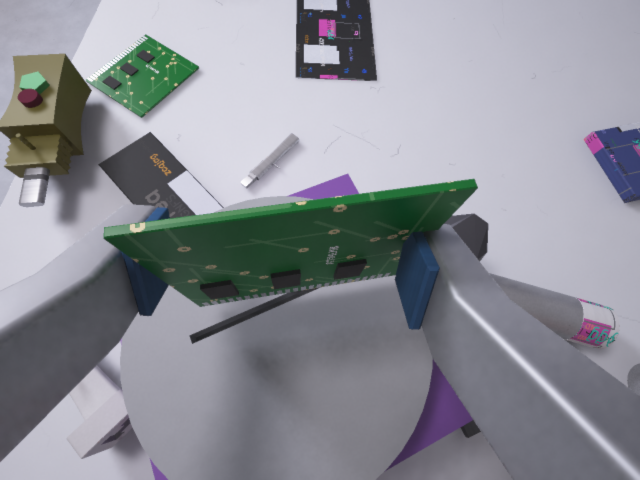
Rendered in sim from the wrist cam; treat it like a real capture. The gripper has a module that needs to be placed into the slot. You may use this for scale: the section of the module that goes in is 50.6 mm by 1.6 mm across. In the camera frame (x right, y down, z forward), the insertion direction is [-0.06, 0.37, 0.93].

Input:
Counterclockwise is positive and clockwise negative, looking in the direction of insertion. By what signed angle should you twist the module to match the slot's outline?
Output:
+15°
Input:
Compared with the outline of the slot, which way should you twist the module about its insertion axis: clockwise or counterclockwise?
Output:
Twist it counterclockwise.
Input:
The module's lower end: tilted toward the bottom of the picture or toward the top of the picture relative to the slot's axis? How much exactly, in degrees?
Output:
0°
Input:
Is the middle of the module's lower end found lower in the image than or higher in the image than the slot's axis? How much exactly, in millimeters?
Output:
Higher, 1.6 mm
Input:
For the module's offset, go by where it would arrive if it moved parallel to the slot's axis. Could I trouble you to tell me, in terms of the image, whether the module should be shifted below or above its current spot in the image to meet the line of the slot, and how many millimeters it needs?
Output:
Below, 1.6 mm
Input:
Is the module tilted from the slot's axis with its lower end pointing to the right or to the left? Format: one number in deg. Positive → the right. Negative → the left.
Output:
0
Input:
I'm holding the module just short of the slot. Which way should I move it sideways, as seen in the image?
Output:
Left.
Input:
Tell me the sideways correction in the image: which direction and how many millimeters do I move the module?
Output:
Left, 5.0 mm
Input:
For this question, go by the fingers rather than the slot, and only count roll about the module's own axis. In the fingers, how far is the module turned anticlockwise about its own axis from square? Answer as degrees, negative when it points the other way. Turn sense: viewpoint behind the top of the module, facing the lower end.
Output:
13
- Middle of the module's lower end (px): [300, 287]
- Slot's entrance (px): [282, 299]
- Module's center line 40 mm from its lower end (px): [301, 224]
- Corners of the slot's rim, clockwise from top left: [189, 335], [362, 260], [365, 267], [192, 344]
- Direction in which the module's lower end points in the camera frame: [-0.06, 0.37, 0.93]
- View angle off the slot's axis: 12°
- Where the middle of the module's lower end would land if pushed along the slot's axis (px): [300, 294]
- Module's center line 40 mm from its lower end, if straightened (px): [301, 224]
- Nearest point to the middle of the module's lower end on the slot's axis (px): [280, 293]
